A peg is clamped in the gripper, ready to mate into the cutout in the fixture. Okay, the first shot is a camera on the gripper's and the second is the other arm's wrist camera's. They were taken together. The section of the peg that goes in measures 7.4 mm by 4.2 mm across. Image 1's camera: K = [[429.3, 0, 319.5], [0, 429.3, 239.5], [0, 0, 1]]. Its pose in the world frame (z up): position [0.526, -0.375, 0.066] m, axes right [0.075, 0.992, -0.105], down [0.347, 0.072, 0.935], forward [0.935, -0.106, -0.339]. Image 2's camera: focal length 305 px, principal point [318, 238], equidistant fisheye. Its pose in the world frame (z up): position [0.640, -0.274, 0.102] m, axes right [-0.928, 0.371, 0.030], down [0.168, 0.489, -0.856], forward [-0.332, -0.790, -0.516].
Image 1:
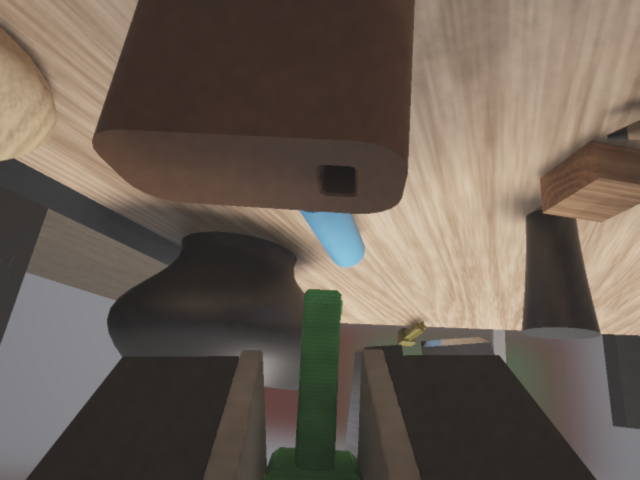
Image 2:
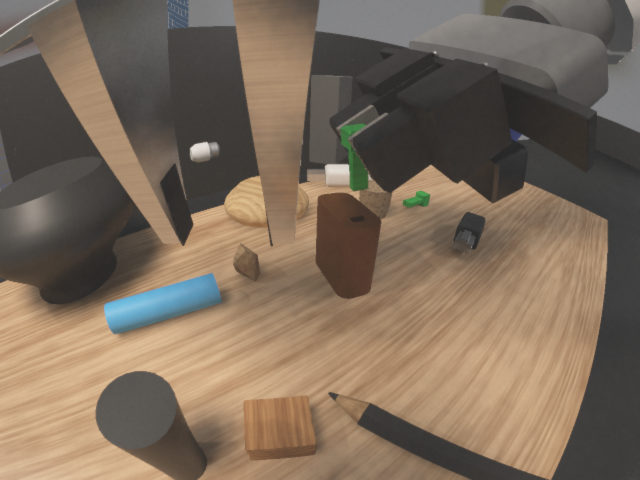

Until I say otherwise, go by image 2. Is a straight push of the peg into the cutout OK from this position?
No. Swing the peg's rear end 5° right and 6° away from the camera, pivoting on its tip. Twist it 5° counterclockwise, as seen from its rear end. Shift the peg 1.1 mm right. Then slide it straight in.
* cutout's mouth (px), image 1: [337, 182]
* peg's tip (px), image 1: [322, 292]
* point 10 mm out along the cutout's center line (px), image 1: [330, 255]
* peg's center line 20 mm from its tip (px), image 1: [313, 473]
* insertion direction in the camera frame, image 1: [0.10, -0.93, 0.34]
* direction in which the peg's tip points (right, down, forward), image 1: [0.05, -0.98, 0.21]
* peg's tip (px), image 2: [359, 188]
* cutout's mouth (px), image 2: [358, 218]
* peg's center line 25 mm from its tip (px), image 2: [357, 133]
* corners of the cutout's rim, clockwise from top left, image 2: [348, 217], [363, 215], [368, 219], [353, 222]
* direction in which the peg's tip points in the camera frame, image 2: [0.08, 0.80, 0.59]
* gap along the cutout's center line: 14.4 mm
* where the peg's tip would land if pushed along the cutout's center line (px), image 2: [356, 218]
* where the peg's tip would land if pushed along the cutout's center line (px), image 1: [334, 185]
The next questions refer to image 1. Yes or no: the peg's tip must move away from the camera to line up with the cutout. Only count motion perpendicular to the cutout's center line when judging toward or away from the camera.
no
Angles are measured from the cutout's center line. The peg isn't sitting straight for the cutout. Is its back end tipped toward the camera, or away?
Away
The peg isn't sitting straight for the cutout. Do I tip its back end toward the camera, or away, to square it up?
Toward
